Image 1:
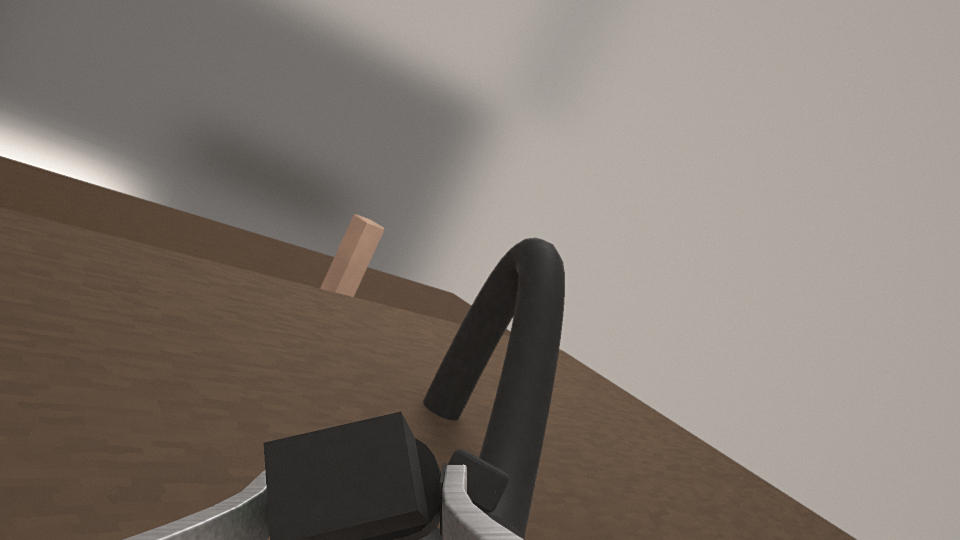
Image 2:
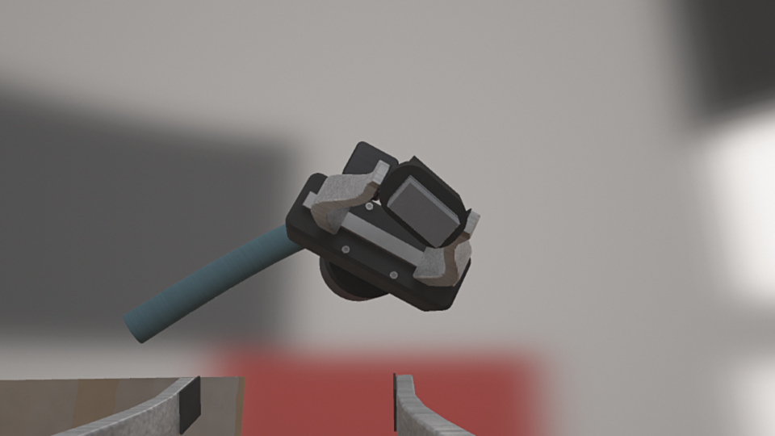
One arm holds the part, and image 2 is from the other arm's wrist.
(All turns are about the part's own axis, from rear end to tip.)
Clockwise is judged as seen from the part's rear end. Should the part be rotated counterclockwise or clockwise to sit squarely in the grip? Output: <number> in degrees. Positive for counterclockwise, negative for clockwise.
-12.1
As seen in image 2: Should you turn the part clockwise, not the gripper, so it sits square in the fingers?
no
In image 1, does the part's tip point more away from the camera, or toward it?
away
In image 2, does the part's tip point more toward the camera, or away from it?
toward
